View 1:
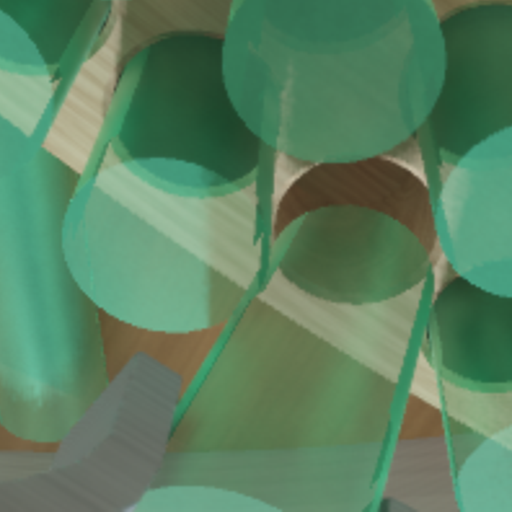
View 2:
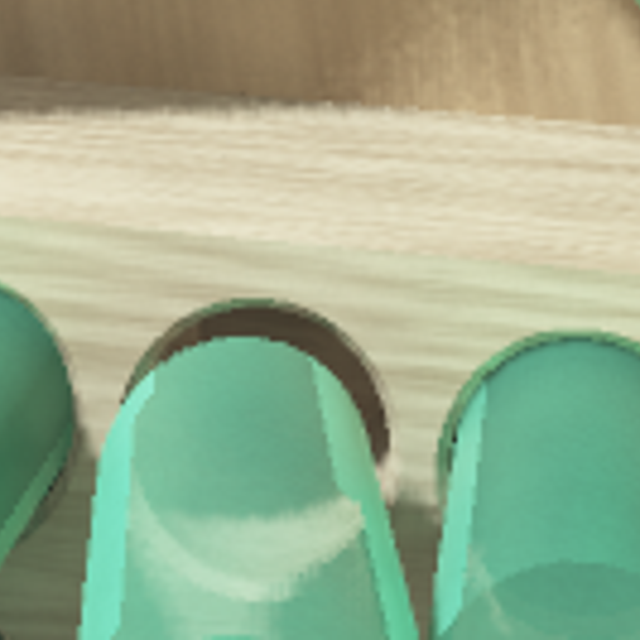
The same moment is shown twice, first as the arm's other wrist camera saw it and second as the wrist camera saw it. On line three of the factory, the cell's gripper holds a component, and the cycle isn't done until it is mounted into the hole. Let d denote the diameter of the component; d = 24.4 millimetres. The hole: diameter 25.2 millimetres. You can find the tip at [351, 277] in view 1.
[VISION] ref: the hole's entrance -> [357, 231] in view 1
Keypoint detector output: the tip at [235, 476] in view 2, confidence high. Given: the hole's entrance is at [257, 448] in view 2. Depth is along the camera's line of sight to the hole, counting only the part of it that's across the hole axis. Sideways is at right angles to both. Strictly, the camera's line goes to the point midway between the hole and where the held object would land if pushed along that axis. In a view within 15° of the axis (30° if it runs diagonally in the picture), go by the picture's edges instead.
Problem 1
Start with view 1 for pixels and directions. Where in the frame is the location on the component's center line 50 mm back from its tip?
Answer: [268, 474]
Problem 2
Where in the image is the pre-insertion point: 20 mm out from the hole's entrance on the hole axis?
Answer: [362, 302]
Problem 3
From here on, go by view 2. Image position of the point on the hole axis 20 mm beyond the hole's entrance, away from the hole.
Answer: [213, 559]
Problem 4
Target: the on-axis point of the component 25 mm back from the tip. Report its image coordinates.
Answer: [245, 622]
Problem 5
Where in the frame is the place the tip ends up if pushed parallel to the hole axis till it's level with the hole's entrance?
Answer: [256, 423]
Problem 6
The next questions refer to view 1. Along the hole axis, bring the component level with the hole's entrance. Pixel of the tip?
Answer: [348, 241]
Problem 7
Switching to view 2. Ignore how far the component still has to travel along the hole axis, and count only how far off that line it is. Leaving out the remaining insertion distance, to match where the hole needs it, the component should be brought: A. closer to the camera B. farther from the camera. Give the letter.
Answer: B
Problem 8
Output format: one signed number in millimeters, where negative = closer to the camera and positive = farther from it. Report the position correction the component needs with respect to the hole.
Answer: 2.0
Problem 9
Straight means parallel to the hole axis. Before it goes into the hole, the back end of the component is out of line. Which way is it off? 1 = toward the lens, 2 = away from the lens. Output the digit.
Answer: 1
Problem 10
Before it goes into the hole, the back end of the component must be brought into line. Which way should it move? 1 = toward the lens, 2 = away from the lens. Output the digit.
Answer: 2
